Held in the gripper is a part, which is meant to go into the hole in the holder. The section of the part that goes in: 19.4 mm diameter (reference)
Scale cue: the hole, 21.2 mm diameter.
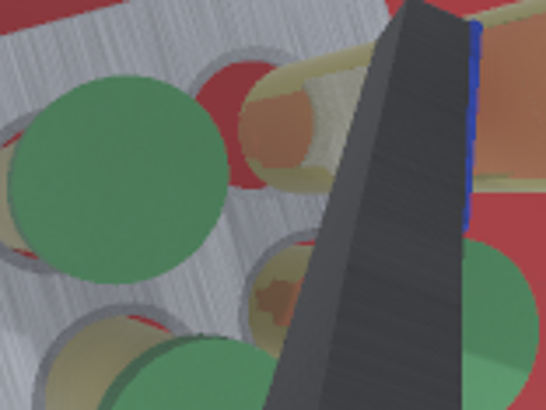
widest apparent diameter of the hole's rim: 131 px
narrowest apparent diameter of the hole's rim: 128 px
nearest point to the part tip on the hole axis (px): x=295, y=113
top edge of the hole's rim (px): x=261, y=58
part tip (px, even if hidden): x=301, y=128
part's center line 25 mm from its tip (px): x=362, y=119
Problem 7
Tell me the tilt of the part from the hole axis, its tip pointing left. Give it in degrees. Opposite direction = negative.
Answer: +3
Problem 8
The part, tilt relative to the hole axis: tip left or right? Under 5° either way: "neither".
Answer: neither
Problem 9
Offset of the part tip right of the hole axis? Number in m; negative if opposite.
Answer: +0.0010
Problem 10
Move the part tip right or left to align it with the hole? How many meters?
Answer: 0.0010 m left
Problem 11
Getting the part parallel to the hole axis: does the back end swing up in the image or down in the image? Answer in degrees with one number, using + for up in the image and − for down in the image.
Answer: +1
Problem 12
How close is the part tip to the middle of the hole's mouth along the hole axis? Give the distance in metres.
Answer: Hard to tell when looking along the axis: roughly 0.0050 to 0.0280 m. A side view would settle it.
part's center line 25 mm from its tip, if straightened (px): x=353, y=116
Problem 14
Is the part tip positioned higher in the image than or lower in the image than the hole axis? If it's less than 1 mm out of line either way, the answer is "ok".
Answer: lower
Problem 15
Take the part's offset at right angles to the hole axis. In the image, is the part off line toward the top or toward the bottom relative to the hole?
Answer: Toward the bottom
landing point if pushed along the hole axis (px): x=263, y=136
